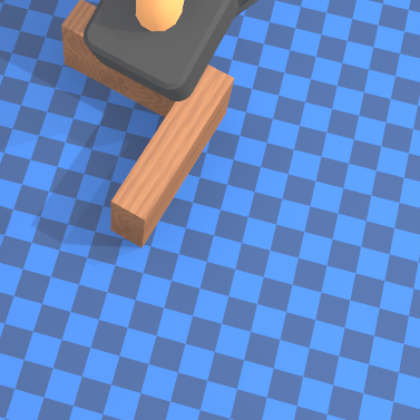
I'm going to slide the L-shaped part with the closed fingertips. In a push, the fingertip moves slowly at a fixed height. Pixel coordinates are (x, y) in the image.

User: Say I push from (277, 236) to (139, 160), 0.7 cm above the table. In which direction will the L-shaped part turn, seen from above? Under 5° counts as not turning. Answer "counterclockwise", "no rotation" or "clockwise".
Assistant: clockwise

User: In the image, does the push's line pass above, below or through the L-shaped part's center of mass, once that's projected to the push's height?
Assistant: Below it

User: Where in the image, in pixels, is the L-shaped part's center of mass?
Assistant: (152, 112)

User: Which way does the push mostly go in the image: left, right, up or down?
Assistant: left
